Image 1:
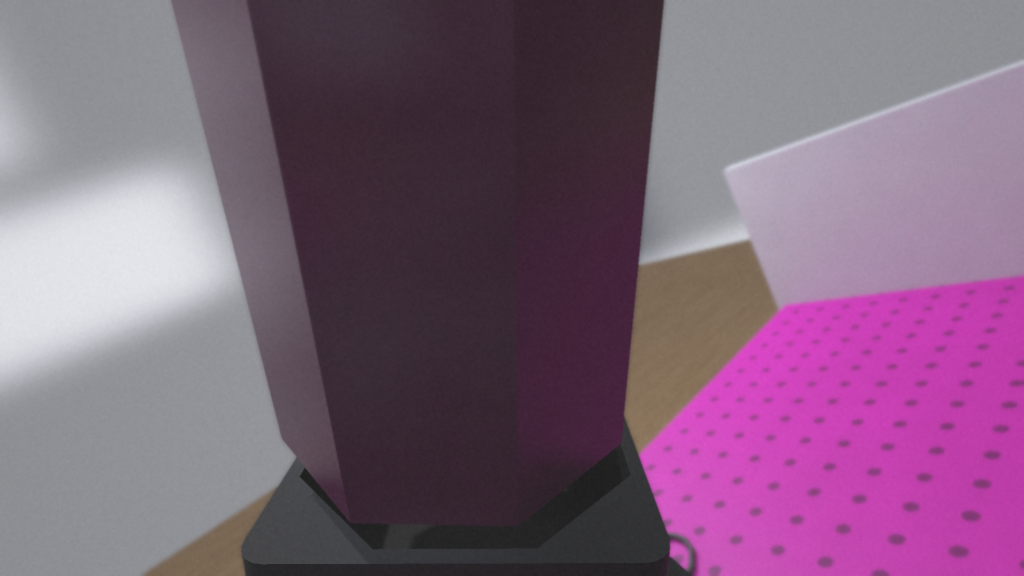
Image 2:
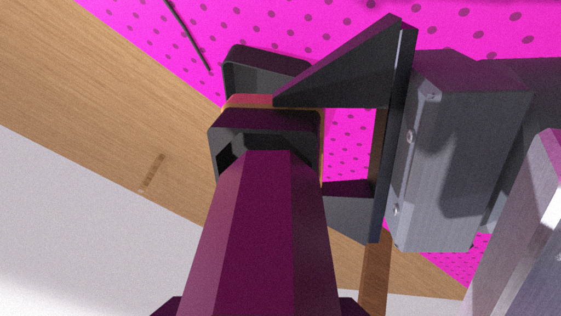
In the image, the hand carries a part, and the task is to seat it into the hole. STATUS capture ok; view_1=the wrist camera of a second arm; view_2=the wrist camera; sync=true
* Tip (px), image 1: (458, 396)
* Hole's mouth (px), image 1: (469, 437)
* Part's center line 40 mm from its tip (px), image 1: (431, 11)
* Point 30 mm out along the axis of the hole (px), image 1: (461, 200)
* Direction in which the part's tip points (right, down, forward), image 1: [0.01, 0.90, 0.44]
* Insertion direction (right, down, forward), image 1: [0.01, 0.96, 0.29]
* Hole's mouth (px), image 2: (263, 176)
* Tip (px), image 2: (269, 191)
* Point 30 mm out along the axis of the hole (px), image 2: (242, 232)
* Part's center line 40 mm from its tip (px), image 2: (263, 289)
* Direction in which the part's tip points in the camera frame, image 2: [0.01, -0.52, 0.85]
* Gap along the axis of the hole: 8.0 mm
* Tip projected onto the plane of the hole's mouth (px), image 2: (273, 178)
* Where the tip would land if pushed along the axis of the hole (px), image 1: (460, 456)

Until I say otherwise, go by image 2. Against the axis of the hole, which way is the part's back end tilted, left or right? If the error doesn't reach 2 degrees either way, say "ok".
Right

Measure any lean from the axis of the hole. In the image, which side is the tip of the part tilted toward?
Left

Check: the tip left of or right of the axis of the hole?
Right

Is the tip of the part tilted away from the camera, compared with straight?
Yes

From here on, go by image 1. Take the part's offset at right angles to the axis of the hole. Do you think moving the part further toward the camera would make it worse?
Yes
